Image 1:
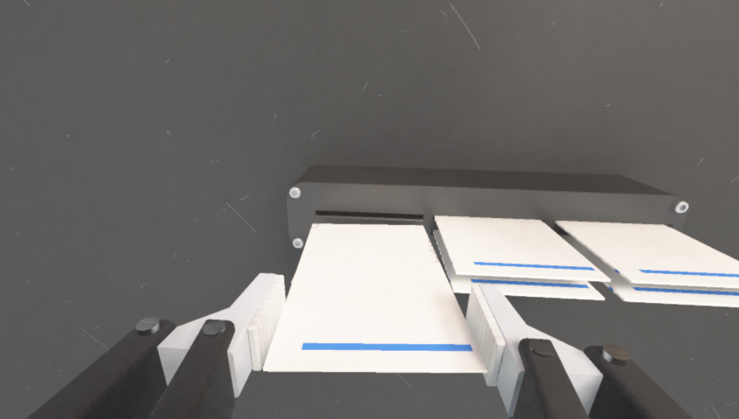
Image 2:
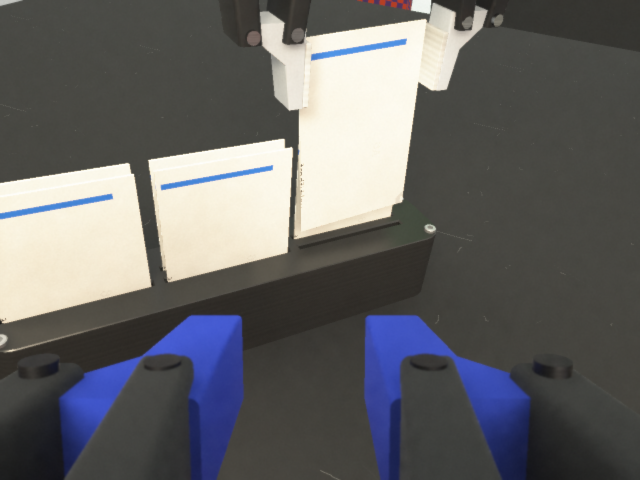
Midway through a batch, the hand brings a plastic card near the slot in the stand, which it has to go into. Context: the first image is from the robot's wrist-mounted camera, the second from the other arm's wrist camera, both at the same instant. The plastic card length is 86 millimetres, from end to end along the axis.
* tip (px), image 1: (368, 225)
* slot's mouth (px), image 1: (368, 215)
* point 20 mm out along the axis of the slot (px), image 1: (366, 232)
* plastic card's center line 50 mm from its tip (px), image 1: (371, 284)
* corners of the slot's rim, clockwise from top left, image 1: (315, 211), (423, 215), (422, 220), (315, 215)
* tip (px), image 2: (352, 216)
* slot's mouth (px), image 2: (351, 233)
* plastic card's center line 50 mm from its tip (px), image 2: (359, 118)
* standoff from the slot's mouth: 9.6 mm
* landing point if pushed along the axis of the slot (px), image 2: (350, 232)
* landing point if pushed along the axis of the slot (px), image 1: (368, 217)

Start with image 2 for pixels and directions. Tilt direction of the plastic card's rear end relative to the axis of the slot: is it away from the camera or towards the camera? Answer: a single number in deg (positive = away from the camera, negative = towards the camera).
-2

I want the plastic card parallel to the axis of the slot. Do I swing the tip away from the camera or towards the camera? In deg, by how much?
towards, 2°

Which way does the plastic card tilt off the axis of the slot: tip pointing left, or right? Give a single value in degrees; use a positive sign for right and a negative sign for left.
3

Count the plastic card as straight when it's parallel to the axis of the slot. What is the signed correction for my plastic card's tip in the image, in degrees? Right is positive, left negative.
-3°

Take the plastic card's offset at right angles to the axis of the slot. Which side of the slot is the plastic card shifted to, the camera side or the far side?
The far side, 1.0 mm.

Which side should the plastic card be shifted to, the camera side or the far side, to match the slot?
The camera side, 1.0 mm.

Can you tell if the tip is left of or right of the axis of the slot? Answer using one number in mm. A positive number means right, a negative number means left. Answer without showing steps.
-0.7

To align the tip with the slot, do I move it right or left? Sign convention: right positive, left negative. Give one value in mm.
0.7

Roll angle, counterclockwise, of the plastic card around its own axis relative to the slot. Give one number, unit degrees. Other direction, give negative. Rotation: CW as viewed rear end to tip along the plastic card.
0

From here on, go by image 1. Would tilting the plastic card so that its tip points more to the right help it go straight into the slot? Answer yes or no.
yes

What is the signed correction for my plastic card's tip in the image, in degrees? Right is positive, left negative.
4°
